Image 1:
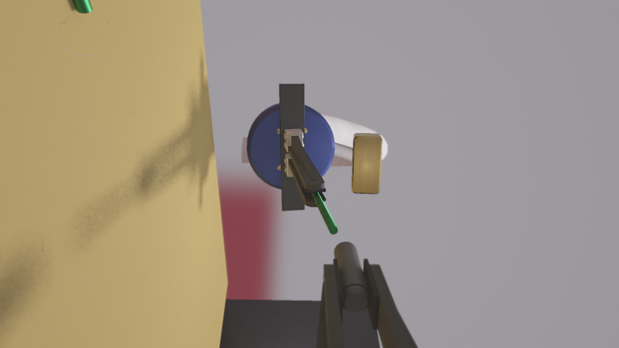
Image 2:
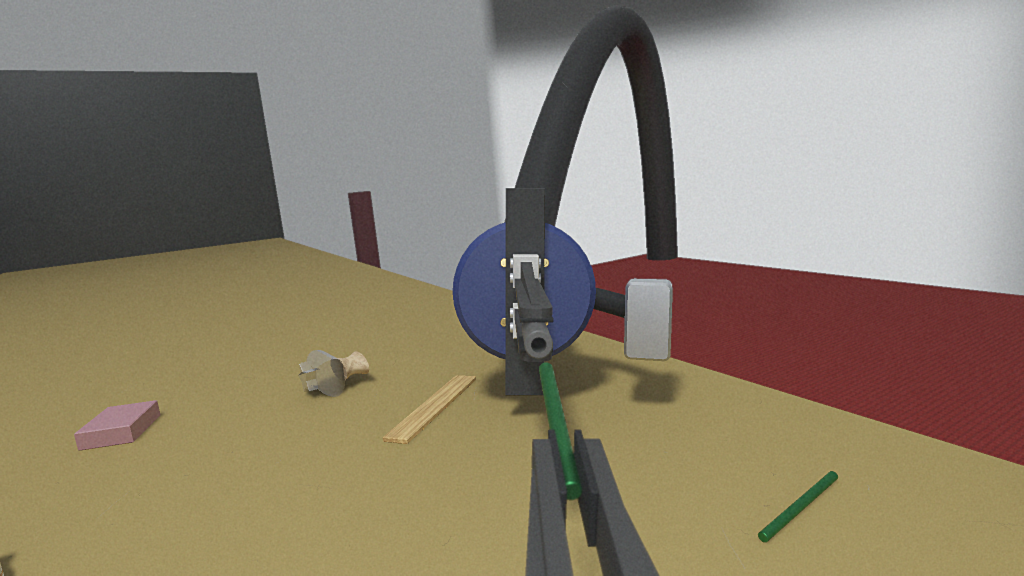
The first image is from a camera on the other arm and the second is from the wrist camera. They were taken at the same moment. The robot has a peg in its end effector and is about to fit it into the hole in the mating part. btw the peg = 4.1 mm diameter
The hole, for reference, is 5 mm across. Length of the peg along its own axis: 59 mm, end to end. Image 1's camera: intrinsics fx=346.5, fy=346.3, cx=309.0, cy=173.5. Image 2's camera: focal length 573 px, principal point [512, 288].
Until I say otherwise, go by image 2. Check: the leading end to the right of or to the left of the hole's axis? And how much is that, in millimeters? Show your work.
Leading end at [545, 368], hole at [538, 344]
Gap along the axis ≈ 17.3 mm
Pushed straight in, it lands at [542, 355]
Its miss has a component of 3.3 px to the right
Scale that way ≈ 3.13 px/mm
Offset = 3.3 / 3.13 = 1.1 mm
=> Right, 1.1 mm

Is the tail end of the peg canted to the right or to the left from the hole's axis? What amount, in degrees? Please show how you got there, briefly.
Leading end at [545, 368]
50 mm back along its center line: [566, 465]
If it were straight, that would be at [563, 429]
The difference has a component of 3.7 px to the right
At about 4.89 px/mm, that's 3.7 / 4.89 = 0.8 mm
Its tail end leans asin(0.8 / 50) = 1° that way, so its leading end points to the left
=> Right, 1°

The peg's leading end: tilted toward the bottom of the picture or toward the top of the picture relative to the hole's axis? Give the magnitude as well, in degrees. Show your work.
Leading end at [545, 368]
50 mm back along its center line: [566, 465]
If it were straight, that would be at [563, 429]
The difference has a component of 36.5 px toward the bottom of the picture
At about 4.72 px/mm, that's 36.5 / 4.72 = 7.7 mm
Its tail end leans asin(7.7 / 50) = 9° that way, so its leading end points toward the top of the picture
=> Up, 9°

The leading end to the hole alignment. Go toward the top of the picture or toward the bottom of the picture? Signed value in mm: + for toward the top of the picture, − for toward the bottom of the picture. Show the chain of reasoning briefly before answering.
Leading end at [545, 368], hole at [538, 344]
Gap along the axis ≈ 17.3 mm
Pushed straight in, it lands at [542, 355]
Its miss has a component of 10.4 px toward the bottom of the picture
Scale that way ≈ 3.07 px/mm
Offset = 10.4 / 3.07 = 3.4 mm
=> +3.4

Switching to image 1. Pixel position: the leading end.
[333, 230]

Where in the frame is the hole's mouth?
[345, 251]

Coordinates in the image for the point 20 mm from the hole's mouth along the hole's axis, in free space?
[340, 230]

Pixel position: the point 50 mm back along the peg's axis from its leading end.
[314, 193]

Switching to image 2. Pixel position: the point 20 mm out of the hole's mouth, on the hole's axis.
[542, 359]

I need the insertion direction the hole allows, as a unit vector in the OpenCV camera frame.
[-0.01, -0.11, 0.99]

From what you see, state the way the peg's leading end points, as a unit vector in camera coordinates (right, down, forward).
[-0.03, -0.26, 0.97]

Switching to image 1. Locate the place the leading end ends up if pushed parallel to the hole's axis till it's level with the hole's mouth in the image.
[336, 249]

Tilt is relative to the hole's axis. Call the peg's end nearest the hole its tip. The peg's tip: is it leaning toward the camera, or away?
away

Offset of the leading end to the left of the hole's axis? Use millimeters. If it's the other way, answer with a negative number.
+3.1

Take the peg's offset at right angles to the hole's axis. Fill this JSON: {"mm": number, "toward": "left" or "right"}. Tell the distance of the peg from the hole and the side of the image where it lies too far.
{"mm": 3.1, "toward": "left"}
